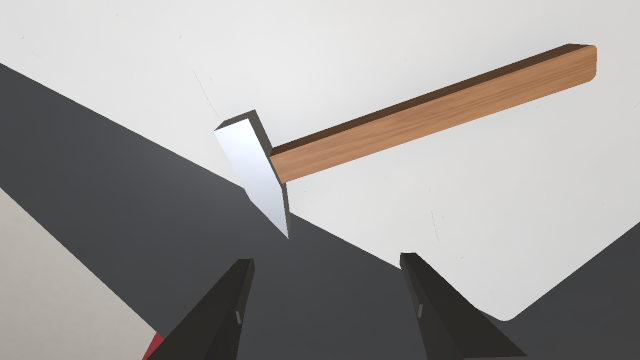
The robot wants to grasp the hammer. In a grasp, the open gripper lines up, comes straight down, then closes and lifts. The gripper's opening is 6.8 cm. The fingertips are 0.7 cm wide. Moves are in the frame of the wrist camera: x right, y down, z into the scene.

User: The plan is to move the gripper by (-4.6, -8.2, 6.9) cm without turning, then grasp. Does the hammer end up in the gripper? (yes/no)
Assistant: no

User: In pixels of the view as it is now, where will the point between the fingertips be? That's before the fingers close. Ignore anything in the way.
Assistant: (259, 115)
